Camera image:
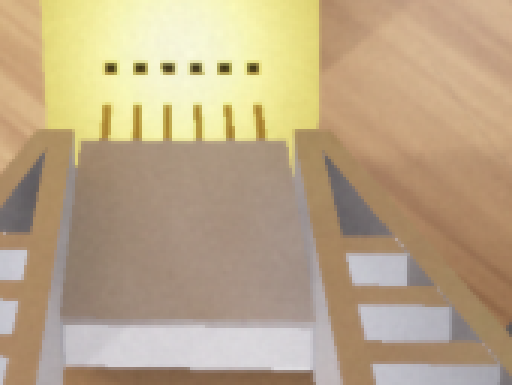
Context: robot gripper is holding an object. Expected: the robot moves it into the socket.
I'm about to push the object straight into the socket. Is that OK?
Yes. It's lined up and straight, so slide it straight in.
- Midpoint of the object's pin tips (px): [182, 107]
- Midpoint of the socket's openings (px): [182, 68]
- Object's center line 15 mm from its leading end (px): [184, 214]
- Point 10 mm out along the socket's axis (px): [183, 128]
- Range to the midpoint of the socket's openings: 12.3 cm
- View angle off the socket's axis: 28.5°
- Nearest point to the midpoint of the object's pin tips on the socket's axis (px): [183, 108]
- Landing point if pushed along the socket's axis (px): [181, 67]
